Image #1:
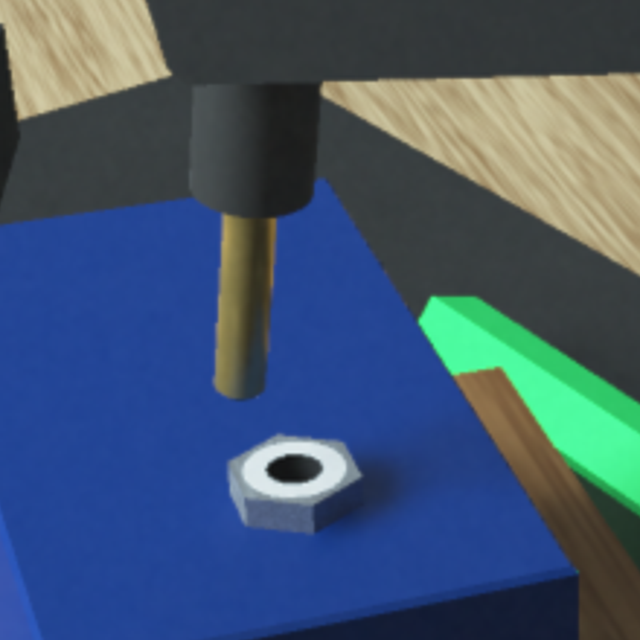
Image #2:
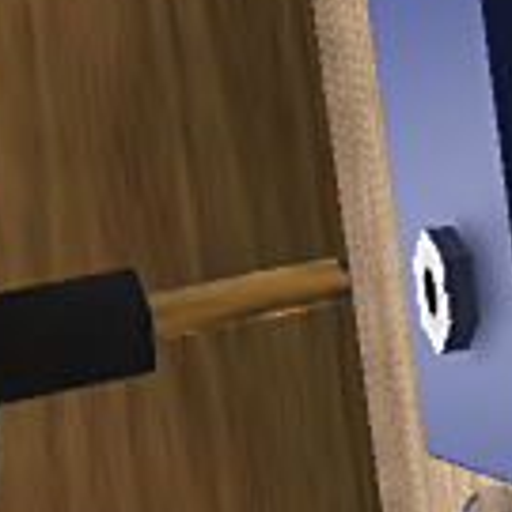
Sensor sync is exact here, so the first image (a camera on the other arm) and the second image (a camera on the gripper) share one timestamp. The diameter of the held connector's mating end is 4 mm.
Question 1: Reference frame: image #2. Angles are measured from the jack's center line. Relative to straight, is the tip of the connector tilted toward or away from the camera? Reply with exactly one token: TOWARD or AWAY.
AWAY
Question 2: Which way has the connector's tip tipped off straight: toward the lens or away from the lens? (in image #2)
Away from the lens, by 5°.
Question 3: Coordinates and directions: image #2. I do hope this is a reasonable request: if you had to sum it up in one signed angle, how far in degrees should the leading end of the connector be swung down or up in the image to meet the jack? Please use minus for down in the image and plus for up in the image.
-4°
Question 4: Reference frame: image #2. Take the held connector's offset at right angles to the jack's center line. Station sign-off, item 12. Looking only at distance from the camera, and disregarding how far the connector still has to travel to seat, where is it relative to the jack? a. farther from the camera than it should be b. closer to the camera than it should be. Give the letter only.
a
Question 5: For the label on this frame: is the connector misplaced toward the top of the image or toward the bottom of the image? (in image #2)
Top
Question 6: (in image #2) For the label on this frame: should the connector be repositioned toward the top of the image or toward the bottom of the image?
Bottom
